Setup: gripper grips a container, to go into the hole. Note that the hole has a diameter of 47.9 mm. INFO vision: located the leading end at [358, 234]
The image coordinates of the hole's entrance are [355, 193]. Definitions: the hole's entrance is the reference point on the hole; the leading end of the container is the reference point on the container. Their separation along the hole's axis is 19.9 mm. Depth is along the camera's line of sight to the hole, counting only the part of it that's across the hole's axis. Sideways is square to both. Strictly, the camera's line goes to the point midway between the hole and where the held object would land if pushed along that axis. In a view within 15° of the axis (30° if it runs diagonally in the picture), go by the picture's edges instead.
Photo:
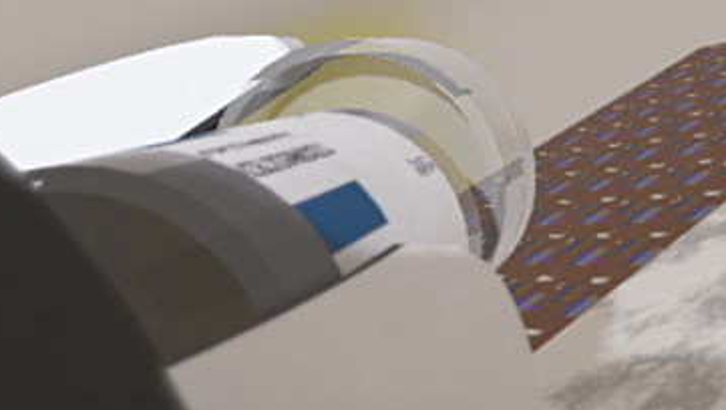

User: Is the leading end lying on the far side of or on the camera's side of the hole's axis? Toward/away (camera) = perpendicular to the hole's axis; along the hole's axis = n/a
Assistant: Camera's side
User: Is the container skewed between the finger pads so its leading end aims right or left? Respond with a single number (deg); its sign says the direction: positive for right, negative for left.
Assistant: 0
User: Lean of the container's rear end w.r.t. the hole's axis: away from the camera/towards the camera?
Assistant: Towards
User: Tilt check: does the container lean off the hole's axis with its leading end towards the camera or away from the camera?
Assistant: Away
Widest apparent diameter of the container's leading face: 231 px
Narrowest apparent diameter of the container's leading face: 217 px
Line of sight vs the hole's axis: 24°
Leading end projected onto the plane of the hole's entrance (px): [403, 210]
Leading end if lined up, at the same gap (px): [303, 215]
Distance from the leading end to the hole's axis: 0.89 cm
